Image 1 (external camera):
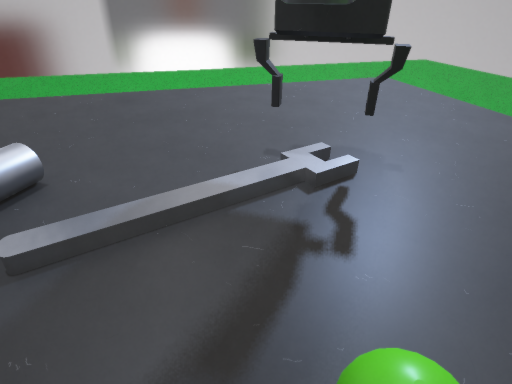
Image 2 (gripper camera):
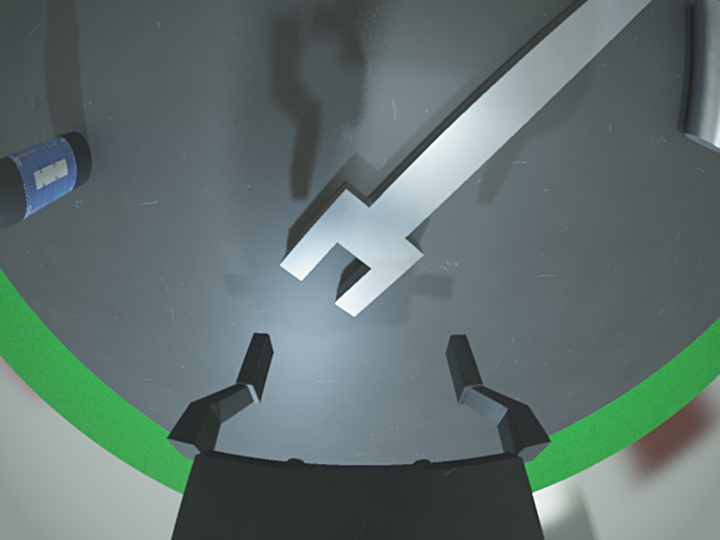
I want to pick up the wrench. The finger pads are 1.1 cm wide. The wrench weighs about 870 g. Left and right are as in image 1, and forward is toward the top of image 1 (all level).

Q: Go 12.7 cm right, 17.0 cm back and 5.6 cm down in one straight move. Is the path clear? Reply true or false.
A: false
